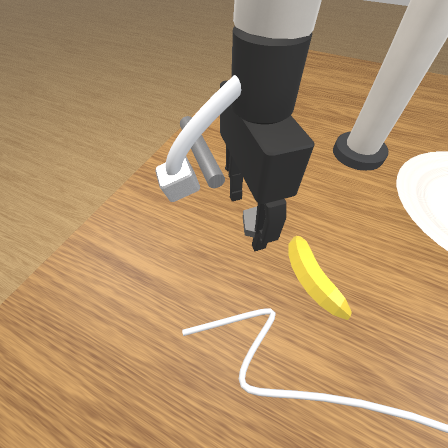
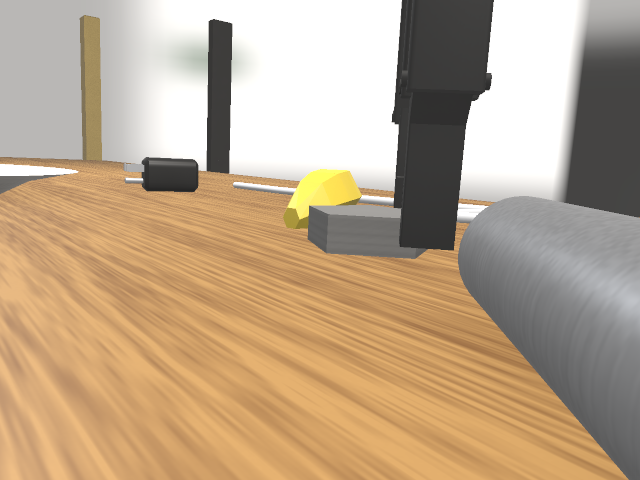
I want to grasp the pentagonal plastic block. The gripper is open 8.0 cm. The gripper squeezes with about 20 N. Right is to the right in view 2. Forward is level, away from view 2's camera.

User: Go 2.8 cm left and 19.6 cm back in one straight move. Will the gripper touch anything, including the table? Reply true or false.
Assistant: true
